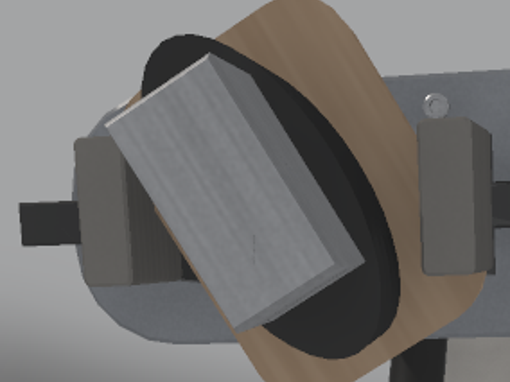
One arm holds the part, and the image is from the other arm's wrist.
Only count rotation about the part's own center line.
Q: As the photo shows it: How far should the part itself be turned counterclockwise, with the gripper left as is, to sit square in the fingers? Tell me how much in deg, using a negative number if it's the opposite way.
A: -30
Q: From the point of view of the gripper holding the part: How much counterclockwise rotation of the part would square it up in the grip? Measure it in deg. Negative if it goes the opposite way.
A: 30
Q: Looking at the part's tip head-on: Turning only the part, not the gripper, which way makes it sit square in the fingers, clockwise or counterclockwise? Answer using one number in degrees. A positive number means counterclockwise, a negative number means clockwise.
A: -30
